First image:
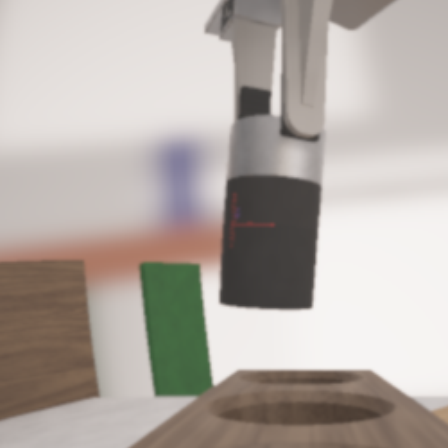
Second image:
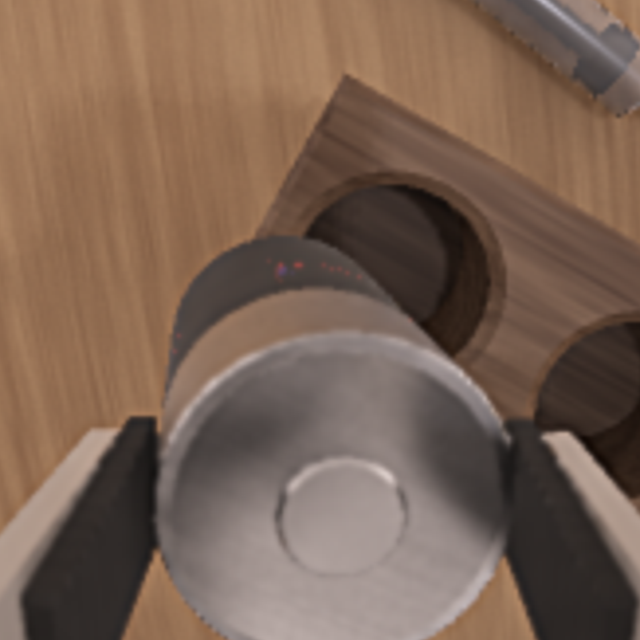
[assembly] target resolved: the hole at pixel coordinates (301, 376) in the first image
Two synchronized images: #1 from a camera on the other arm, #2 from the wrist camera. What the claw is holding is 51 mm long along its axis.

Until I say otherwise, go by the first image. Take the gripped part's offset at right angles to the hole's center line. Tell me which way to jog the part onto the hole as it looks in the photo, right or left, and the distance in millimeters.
Right, 9 millimeters

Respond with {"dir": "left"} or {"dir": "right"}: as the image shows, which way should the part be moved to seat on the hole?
{"dir": "right"}

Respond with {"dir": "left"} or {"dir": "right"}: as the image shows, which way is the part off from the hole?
{"dir": "left"}

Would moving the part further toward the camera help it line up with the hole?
Yes

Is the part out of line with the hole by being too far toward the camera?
No

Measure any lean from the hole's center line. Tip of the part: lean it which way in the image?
Right

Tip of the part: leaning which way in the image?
Left

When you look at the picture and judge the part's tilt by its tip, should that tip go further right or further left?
The tip should go further right.

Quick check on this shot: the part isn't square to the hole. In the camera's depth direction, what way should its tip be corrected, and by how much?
Toward the camera, 7°

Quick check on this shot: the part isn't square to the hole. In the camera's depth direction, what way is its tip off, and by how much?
Away from the camera, 7°
